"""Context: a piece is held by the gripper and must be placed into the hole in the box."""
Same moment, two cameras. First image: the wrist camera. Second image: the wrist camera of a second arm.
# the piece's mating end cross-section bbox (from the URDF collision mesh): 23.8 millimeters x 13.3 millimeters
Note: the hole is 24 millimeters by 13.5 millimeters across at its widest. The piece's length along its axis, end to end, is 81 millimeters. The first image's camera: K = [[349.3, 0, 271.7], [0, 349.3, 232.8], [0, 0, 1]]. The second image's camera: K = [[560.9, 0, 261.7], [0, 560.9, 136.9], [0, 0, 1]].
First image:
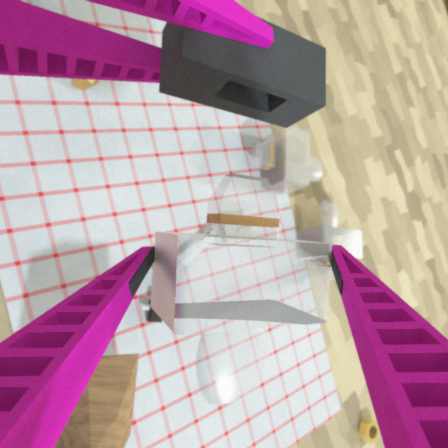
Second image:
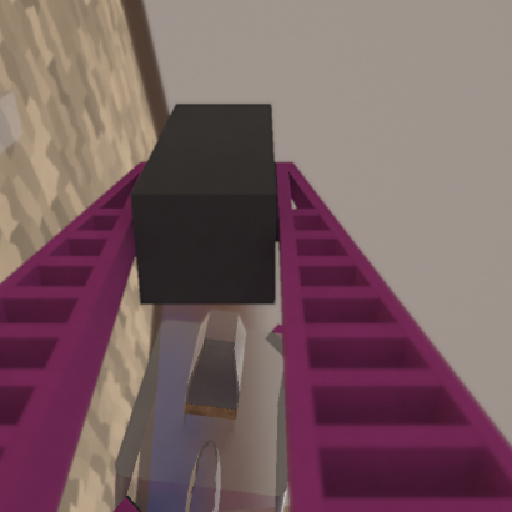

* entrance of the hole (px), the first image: [251, 98]
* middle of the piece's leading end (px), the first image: [246, 177]
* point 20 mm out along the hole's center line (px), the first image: [249, 150]
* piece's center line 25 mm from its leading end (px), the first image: [241, 245]
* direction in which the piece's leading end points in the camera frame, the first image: [0.07, -1.00, 0.00]
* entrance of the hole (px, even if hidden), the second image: [228, 229]
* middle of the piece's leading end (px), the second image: [221, 328]
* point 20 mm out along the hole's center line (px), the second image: [229, 298]
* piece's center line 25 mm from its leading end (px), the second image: [213, 401]
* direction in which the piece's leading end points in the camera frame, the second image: [0.11, -0.93, -0.36]
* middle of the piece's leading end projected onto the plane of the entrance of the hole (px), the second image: [218, 228]
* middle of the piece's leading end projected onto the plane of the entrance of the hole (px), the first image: [248, 100]

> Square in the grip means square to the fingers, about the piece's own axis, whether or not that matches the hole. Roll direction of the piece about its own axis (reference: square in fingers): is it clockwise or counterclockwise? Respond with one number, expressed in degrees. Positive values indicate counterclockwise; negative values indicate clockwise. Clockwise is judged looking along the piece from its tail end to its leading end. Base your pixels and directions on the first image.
-29

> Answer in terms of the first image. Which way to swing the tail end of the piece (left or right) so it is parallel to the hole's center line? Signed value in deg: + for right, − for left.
2

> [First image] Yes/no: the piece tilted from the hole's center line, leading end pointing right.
yes

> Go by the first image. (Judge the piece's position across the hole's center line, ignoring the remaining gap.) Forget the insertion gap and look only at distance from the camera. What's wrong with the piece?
Too far from the camera.

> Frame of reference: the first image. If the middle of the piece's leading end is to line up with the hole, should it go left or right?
right

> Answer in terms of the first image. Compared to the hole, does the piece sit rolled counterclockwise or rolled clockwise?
counterclockwise

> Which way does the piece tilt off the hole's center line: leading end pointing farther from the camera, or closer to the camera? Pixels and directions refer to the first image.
closer
